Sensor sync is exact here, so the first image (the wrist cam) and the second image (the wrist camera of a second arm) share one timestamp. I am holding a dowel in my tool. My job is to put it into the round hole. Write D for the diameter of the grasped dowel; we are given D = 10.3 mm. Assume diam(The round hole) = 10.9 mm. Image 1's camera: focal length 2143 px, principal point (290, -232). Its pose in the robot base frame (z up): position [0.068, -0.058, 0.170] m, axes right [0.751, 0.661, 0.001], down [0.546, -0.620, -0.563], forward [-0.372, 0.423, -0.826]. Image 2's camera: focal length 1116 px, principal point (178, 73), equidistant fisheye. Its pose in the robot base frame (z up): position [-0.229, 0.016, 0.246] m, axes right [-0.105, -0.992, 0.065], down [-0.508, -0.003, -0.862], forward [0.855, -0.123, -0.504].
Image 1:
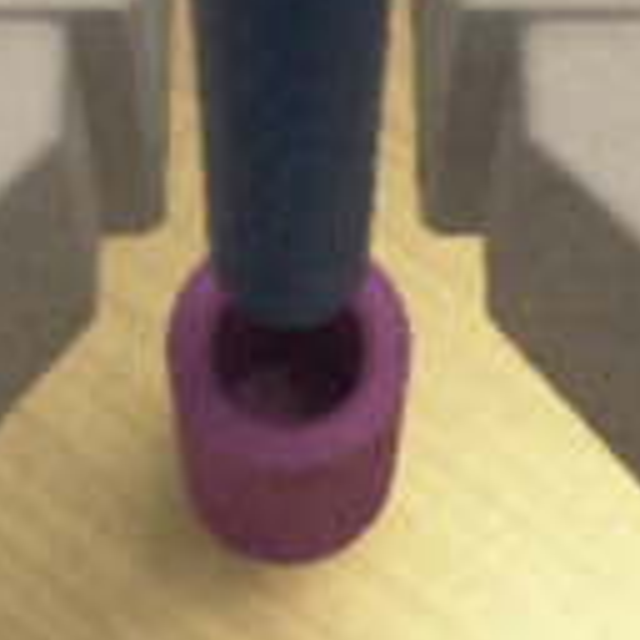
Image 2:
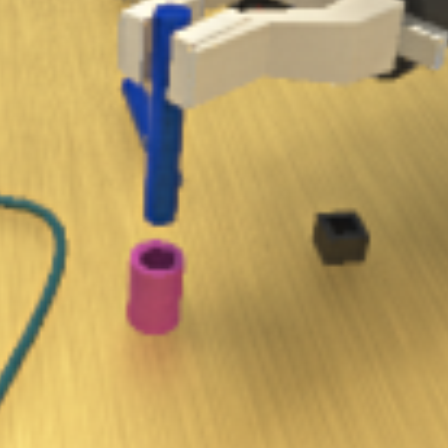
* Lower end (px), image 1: (289, 249)
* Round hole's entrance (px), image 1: (288, 342)
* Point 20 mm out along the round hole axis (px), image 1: (288, 230)
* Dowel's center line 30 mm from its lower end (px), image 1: (290, 22)
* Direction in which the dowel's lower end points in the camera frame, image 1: [0.00, 0.57, 0.82]
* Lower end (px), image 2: (159, 215)
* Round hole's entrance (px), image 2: (157, 257)
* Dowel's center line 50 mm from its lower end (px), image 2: (168, 71)
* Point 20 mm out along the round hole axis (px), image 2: (160, 205)
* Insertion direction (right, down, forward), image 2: [-0.06, 0.86, 0.50]
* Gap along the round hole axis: 16.5 mm
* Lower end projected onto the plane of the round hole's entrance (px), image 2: (156, 257)
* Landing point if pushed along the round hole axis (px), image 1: (288, 339)
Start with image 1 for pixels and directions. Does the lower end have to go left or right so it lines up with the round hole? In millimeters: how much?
0.0 mm
